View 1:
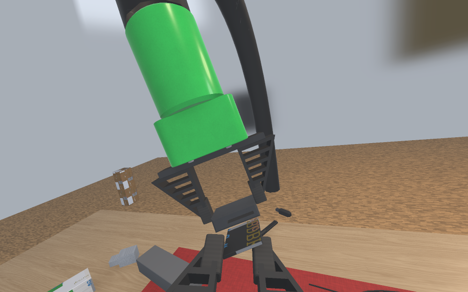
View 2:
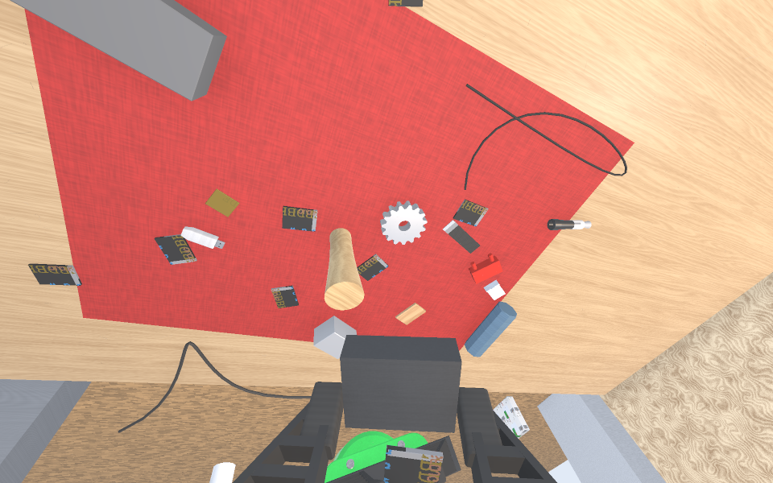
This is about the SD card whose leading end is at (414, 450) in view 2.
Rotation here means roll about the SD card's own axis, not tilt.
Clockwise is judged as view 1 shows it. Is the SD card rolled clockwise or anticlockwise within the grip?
anticlockwise

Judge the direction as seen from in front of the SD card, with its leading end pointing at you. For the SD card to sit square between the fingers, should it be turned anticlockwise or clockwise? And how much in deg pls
25° anticlockwise

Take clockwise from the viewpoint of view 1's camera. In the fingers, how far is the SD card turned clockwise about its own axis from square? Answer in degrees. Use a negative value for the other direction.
-25
